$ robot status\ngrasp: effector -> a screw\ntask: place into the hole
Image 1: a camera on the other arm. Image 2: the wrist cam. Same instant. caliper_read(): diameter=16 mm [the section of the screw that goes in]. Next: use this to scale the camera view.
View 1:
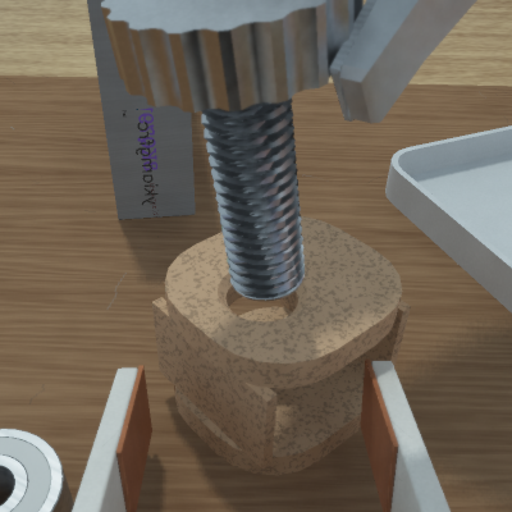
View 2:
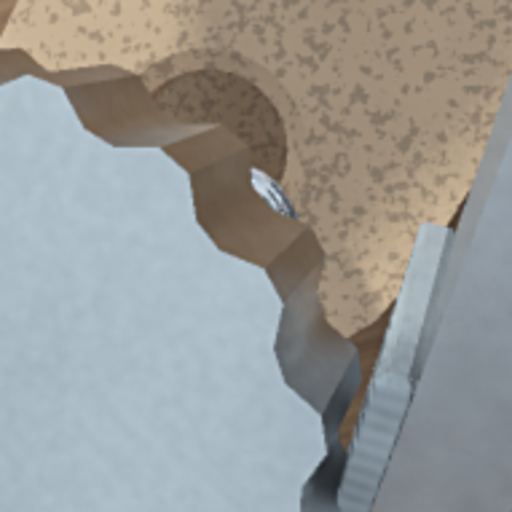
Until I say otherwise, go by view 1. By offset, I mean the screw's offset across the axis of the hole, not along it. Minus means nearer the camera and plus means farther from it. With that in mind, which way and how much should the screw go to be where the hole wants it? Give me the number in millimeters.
+8.6 mm
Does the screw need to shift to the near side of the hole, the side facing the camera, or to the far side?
far
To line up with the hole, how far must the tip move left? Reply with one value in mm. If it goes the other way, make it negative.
1.1
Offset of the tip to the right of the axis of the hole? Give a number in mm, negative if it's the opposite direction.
1.1
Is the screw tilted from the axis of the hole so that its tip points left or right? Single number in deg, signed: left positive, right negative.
-8
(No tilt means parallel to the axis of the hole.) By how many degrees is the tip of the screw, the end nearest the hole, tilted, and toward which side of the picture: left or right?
8° to the right
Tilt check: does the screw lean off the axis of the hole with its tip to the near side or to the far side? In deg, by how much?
3° to the far side
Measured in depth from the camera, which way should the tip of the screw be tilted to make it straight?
Toward the camera
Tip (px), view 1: (267, 278)
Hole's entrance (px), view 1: (262, 291)
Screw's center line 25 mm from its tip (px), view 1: (254, 174)
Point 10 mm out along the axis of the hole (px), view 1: (264, 256)
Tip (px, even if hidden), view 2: (221, 241)
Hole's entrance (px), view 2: (201, 153)
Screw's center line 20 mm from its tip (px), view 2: (158, 287)
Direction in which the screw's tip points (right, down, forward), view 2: [0.40, -0.25, 0.88]
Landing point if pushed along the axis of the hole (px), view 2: (235, 230)
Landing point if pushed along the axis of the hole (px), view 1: (265, 316)
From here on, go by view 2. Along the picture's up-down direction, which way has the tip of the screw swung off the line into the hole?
Upward
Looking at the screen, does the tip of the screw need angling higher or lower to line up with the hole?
Lower
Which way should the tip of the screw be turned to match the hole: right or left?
Left
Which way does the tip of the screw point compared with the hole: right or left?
Right
